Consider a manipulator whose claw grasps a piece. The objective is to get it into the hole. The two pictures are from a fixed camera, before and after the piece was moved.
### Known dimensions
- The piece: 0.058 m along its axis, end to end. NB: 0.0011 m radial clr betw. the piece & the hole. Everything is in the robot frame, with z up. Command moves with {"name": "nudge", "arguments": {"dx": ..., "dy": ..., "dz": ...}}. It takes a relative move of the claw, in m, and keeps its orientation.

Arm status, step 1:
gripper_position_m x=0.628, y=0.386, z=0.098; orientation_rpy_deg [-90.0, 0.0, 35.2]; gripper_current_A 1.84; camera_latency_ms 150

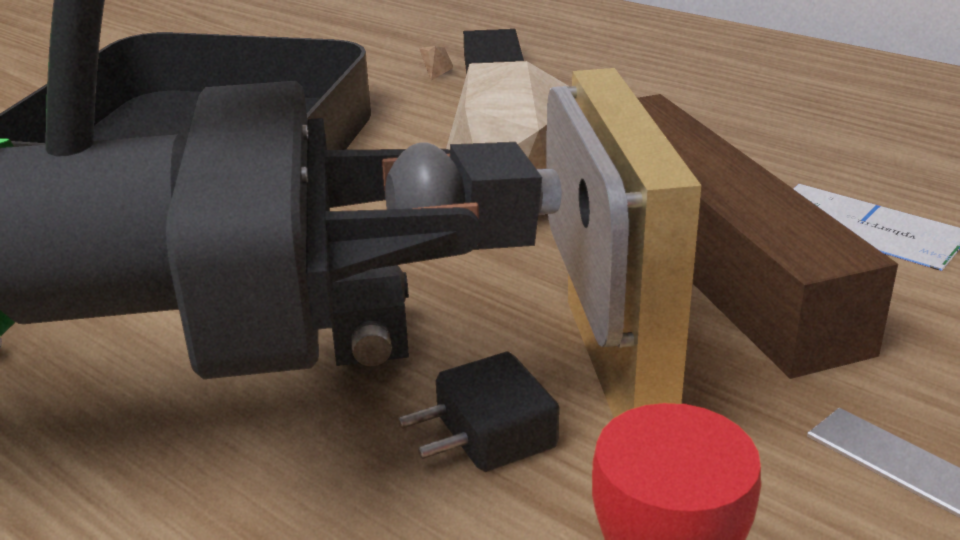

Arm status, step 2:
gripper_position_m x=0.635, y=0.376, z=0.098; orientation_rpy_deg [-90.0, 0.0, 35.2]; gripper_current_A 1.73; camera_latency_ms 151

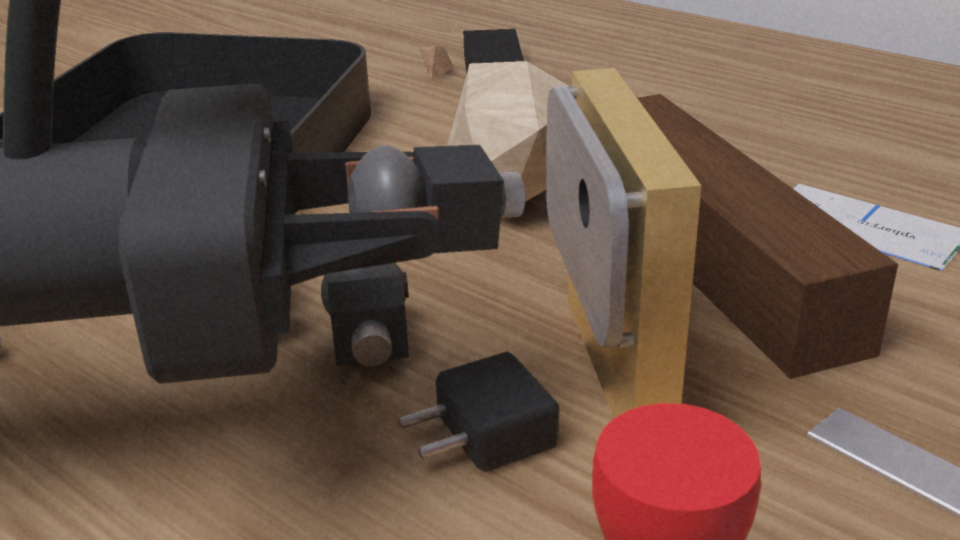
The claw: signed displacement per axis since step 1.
x=0.007, y=-0.010, z=0.000
